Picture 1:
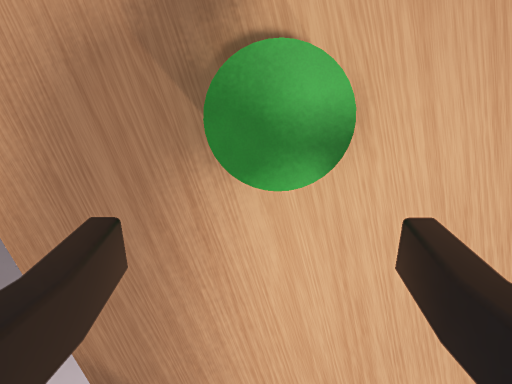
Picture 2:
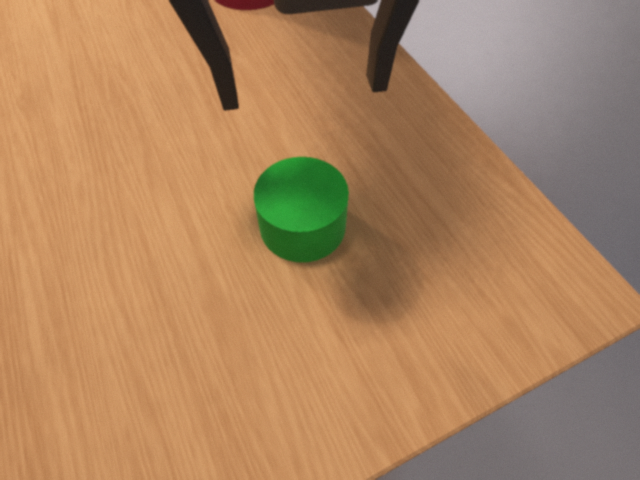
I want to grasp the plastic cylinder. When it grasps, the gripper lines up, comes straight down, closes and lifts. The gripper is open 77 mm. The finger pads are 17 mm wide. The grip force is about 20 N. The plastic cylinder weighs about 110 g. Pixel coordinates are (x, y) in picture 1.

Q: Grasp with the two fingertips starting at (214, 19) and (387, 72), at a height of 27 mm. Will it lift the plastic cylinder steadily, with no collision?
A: No.
